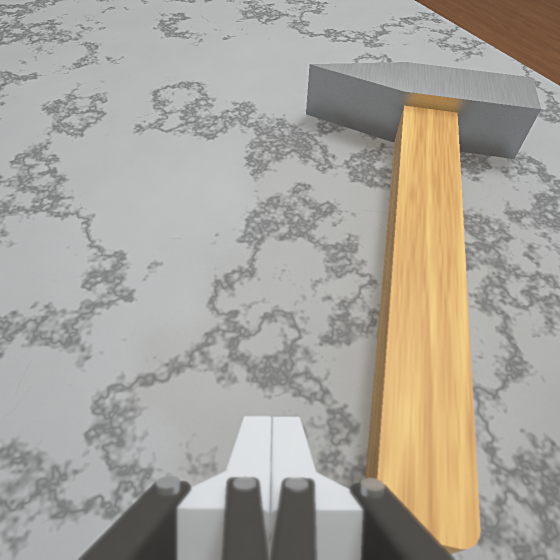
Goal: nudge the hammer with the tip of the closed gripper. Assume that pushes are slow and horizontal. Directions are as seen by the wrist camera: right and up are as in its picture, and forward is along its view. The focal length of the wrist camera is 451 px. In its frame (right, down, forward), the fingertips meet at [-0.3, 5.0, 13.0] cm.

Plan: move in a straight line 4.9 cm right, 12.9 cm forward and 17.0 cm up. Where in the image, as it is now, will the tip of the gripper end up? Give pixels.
[361, 70]

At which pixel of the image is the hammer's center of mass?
[433, 119]

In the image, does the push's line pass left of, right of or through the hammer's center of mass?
Left of it

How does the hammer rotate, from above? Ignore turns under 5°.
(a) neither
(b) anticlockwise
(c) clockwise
c

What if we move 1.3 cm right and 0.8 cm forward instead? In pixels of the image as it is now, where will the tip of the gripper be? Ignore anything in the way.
[313, 442]

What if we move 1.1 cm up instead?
[271, 413]

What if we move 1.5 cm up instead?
[271, 398]
